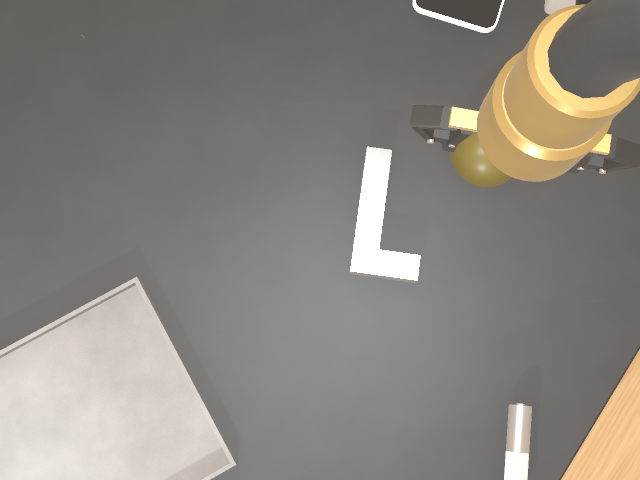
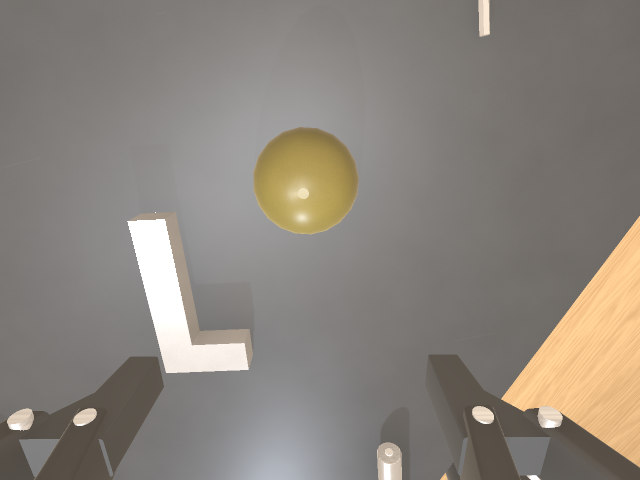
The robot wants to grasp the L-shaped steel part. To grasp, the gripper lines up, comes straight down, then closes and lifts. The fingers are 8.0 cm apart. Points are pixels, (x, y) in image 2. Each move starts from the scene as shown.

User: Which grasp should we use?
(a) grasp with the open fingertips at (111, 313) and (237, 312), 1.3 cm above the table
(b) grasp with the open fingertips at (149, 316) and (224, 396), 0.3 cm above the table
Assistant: (a)

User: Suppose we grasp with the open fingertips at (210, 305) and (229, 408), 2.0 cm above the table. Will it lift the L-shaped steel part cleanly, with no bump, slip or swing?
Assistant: No

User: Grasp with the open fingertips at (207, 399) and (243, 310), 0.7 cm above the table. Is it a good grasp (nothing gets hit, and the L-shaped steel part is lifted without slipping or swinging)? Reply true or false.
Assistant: false
